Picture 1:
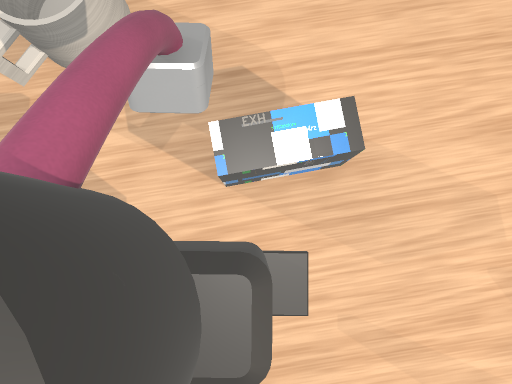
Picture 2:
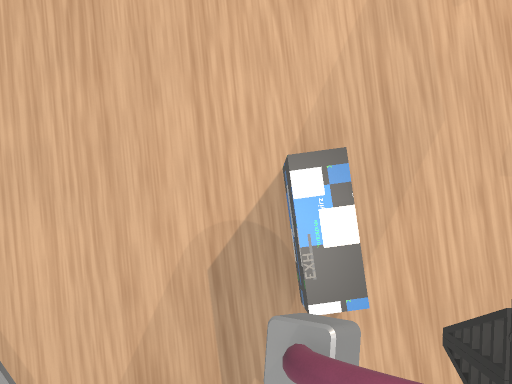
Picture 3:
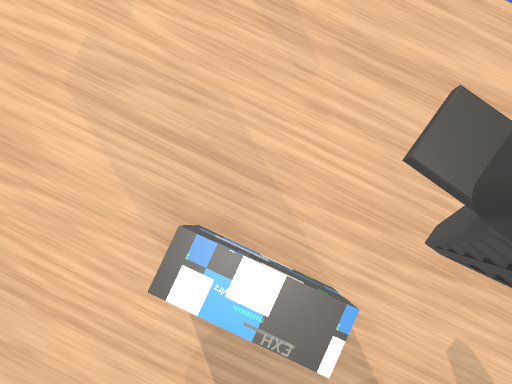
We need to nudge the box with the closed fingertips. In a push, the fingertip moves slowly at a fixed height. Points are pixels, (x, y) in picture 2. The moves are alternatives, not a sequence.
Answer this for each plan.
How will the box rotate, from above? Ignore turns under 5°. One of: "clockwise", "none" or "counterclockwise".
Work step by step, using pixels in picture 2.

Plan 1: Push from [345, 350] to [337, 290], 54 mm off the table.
Center of mass: [321, 231]
Looking along the push, its line passes 2 mm right of the center of mass.
That leaves almost no lever to turn it.
Answer: none

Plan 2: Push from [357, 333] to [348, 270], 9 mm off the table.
Center of mass: [321, 231]
Looking along the push, its line passes 16 mm right of the center of mass.
Pushing on the right turns it counterclockwise.
Answer: counterclockwise

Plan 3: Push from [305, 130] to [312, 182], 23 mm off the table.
Center of mass: [321, 231]
The line of the push goes through the center of mass.
That leaves almost no lever to turn it.
Answer: none

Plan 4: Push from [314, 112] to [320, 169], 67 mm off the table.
Center of mass: [321, 231]
The line of the push goes through the center of mass.
That leaves almost no lever to turn it.
Answer: none

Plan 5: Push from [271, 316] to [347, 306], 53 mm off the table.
Center of mass: [321, 231]
Looking along the push, its line passes 43 mm right of the center of mass.
Pushing on the right turns it counterclockwise.
Answer: counterclockwise

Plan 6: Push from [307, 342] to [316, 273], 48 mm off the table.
Center of mass: [321, 231]
Looking along the push, its line passes 1 mm left of the center of mass.
That leaves almost no lever to turn it.
Answer: none

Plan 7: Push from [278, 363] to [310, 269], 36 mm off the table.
Center of mass: [321, 231]
Looking along the push, its line passes 1 mm right of the center of mass.
The fingertip meets that side 58° from head-on, so it slides along it, and the force ends up right of the center of mass.
That turns it counterclockwise.
Answer: counterclockwise
